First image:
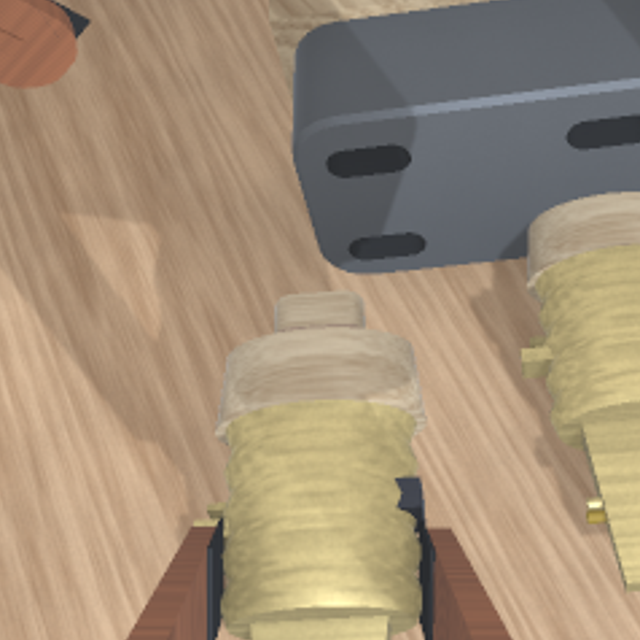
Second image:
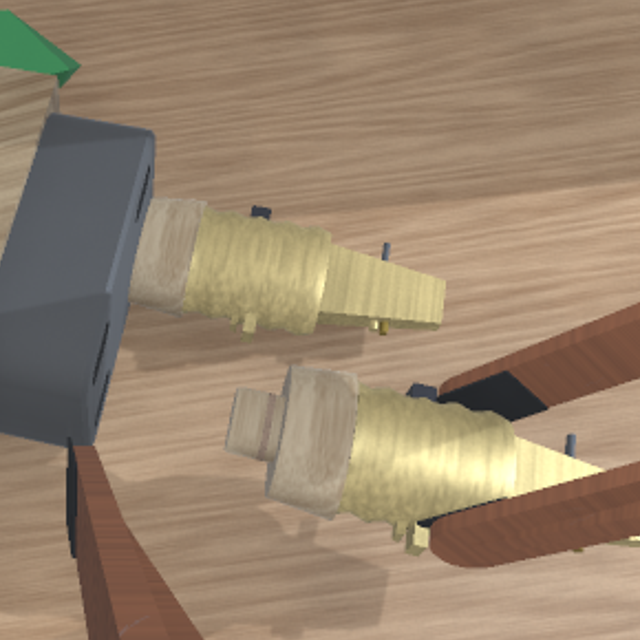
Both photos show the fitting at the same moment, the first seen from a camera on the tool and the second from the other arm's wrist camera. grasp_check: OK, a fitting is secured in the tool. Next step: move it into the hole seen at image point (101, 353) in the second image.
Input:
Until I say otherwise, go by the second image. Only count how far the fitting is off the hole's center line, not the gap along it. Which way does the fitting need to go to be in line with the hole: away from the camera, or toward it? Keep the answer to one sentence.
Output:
It needs to go away from the camera.
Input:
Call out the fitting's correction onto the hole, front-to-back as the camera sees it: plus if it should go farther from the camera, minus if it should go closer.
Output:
+3.3 mm
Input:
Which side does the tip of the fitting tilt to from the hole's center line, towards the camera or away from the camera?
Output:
towards
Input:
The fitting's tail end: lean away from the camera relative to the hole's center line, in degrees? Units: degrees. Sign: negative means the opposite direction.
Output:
+3
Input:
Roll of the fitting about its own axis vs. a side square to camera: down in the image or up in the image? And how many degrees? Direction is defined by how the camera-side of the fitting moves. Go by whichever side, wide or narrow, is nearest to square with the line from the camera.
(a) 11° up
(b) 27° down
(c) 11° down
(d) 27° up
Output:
d
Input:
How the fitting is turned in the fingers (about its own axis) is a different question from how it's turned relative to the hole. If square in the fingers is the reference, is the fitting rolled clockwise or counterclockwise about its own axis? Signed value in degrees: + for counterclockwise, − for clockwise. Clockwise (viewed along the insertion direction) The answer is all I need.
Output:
+8
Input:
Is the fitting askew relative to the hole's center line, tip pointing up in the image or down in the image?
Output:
up
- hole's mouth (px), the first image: [368, 161]
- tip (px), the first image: [319, 302]
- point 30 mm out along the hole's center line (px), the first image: [371, 307]
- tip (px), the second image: [231, 418]
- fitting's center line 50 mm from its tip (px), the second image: [488, 480]
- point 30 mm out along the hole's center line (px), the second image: [248, 383]
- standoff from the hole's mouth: 28.0 mm
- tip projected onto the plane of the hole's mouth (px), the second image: [91, 389]
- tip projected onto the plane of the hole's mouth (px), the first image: [320, 168]
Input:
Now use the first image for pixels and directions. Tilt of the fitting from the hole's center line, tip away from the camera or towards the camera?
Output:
towards
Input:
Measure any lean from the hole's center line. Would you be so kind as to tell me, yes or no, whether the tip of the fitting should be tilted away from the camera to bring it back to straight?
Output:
Yes
